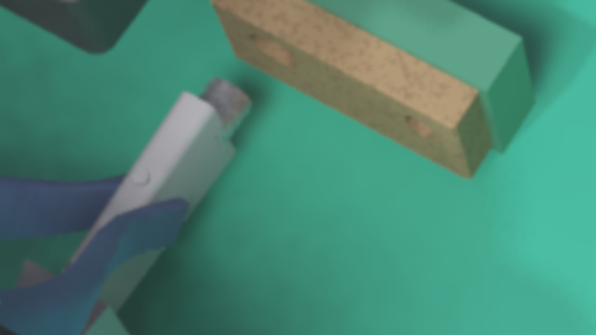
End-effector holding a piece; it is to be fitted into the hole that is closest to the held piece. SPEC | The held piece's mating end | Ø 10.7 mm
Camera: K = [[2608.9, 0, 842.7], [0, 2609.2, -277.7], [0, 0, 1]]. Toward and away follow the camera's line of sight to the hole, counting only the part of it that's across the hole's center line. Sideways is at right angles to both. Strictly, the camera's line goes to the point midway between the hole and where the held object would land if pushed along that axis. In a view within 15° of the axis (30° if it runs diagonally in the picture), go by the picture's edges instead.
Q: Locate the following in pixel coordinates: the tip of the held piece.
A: (232, 91)
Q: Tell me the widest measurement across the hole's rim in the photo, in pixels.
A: 54
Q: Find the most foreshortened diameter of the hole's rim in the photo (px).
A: 14
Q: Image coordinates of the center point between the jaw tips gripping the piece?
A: (156, 207)
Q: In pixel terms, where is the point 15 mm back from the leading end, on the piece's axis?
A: (191, 149)
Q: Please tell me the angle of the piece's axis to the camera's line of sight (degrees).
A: 76
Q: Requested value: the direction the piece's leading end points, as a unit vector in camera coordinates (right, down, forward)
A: [0.47, -0.75, 0.46]
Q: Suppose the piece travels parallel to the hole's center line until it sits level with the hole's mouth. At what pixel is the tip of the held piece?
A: (261, 49)
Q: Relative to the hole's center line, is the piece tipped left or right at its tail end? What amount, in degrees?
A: 0°
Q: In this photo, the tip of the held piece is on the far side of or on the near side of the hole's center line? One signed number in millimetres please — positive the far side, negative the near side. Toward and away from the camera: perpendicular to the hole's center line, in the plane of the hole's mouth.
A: +5
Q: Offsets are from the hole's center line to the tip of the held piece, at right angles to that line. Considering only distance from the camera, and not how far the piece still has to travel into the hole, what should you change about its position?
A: Move it closer to the camera
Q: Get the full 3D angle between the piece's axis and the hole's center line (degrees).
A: 0
